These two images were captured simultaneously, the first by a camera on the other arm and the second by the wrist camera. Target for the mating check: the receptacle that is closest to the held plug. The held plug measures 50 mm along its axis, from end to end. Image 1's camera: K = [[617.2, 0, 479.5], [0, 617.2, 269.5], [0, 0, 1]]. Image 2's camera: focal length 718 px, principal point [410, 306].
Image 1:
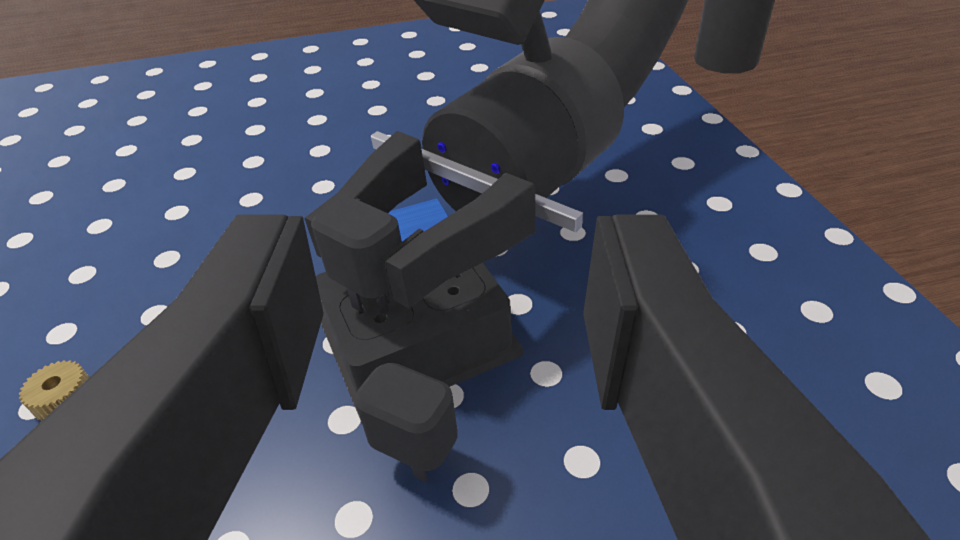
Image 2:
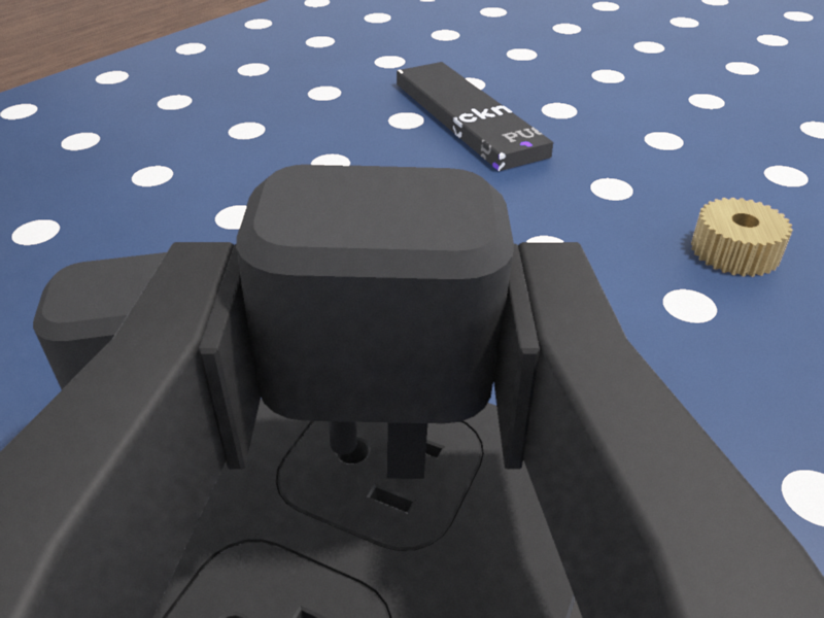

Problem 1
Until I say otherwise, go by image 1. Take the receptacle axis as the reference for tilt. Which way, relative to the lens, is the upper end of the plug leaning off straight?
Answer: Away from the lens
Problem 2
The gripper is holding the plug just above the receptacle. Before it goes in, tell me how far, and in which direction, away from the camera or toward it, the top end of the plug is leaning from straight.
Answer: 2 degrees, away from the camera
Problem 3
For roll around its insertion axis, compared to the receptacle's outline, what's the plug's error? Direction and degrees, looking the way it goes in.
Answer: Counterclockwise 25°
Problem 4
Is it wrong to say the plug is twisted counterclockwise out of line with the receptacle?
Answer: No
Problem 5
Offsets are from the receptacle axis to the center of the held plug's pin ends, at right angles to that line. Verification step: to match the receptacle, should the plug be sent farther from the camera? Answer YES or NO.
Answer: YES
